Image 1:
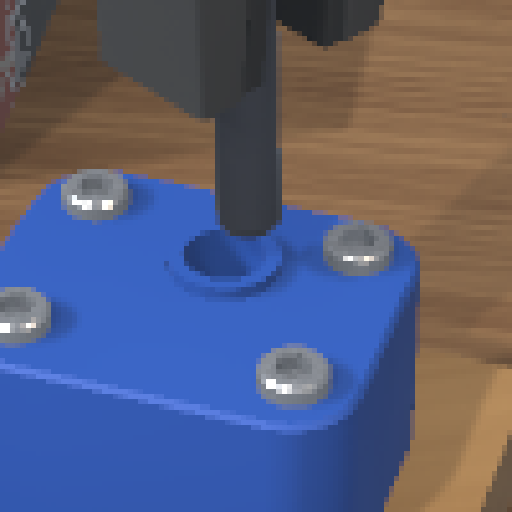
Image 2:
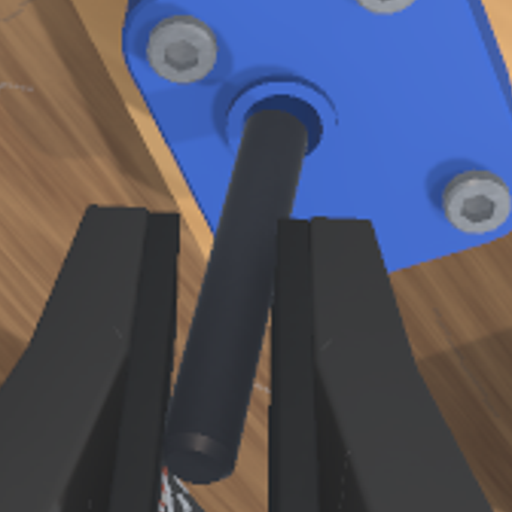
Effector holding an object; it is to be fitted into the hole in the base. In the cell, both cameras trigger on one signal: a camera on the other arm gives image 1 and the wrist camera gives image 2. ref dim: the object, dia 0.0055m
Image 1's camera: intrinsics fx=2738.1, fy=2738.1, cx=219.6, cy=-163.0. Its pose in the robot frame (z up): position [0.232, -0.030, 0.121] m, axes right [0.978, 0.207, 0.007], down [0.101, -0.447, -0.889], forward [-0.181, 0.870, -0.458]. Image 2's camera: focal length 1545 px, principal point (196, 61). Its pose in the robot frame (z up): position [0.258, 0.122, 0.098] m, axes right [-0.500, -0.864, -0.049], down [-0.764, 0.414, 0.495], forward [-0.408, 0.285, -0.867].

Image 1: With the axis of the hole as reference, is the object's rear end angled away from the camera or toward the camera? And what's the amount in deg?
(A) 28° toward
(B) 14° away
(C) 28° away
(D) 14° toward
B

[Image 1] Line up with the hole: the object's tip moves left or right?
Left

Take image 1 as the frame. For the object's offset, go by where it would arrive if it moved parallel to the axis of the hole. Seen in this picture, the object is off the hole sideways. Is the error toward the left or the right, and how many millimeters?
Toward the right, 2.0 mm

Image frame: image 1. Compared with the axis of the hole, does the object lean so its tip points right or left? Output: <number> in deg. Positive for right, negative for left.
+2

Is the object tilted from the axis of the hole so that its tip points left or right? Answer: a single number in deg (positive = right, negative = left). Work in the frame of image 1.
+2

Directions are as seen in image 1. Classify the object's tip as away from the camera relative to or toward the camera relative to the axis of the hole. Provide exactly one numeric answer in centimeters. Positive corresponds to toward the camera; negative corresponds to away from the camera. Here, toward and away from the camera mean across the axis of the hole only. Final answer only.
+0.12

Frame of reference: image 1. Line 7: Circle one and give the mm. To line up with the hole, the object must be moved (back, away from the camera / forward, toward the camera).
Back, away from the camera, 1.2 mm
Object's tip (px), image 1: (249, 228)
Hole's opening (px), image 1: (224, 254)
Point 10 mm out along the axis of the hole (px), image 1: (225, 155)
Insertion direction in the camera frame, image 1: [-0.01, 0.89, 0.46]
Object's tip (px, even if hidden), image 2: (277, 127)
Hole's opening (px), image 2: (281, 129)
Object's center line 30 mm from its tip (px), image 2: (206, 415)
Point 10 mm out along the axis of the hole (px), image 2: (281, 195)
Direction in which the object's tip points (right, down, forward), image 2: [0.20, -0.64, 0.74]
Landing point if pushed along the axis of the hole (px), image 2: (277, 106)
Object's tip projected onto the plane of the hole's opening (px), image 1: (248, 263)
